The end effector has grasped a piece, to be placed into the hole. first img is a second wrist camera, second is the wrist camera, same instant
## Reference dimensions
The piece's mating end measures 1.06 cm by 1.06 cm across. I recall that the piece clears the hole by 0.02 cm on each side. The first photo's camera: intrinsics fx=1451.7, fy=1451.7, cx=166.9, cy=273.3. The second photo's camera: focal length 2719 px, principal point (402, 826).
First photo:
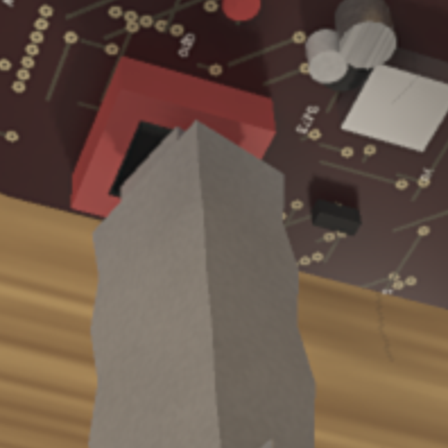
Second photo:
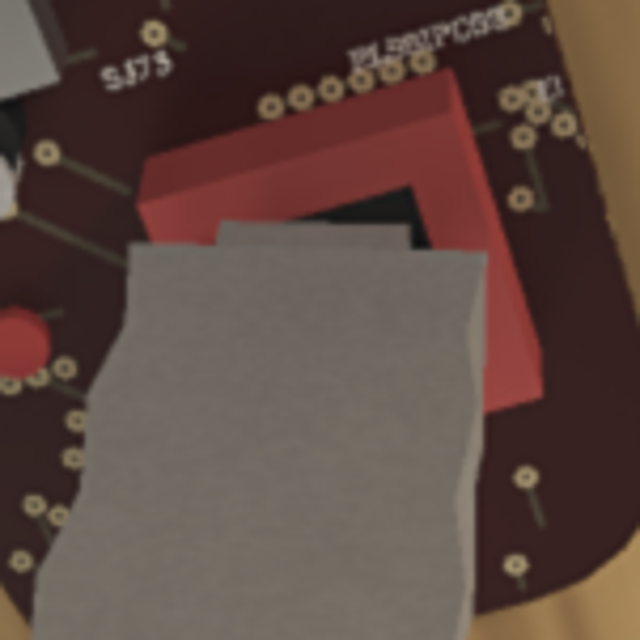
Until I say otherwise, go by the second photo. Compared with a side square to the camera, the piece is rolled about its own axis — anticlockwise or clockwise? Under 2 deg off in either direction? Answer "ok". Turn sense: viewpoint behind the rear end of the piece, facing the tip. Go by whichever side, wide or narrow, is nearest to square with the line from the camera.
anticlockwise

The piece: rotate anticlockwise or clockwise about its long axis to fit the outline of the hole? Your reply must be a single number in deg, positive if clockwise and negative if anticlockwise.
-17

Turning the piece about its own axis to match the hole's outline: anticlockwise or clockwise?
anticlockwise

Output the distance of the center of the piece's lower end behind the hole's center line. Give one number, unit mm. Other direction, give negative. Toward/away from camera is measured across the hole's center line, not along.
-1

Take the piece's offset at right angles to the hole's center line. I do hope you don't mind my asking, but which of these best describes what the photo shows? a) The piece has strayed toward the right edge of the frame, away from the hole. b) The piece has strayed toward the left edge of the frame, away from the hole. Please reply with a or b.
b

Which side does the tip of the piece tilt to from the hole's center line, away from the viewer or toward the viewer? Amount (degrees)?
1 deg toward

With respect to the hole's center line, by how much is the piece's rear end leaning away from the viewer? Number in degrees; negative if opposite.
1
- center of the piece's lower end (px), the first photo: (185, 176)
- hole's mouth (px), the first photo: (171, 171)
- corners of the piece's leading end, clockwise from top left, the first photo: (177, 126), (246, 168), (192, 223), (124, 183)
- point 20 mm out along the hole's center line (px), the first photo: (174, 290)
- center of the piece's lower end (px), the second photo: (317, 303)
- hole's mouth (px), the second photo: (344, 303)
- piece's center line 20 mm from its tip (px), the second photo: (287, 490)
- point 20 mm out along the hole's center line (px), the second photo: (335, 480)
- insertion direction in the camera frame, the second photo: [0.01, -0.61, 0.79]
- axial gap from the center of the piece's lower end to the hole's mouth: 2 mm
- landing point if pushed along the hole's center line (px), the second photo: (318, 289)
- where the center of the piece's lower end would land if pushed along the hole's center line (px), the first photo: (184, 166)
